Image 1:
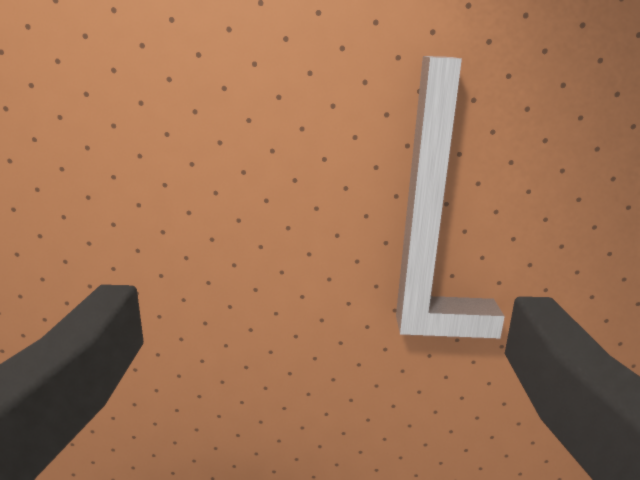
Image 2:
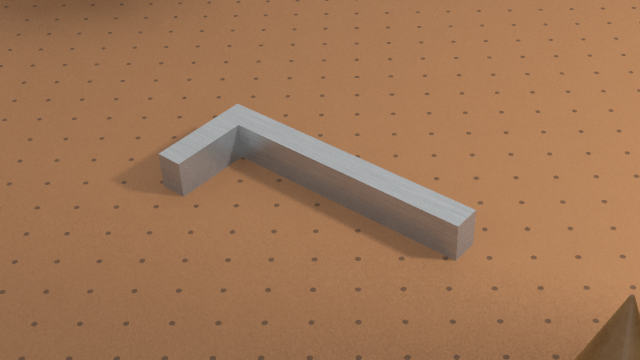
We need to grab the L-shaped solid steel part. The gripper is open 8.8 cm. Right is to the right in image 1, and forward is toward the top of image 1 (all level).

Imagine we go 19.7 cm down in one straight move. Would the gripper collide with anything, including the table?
Yes
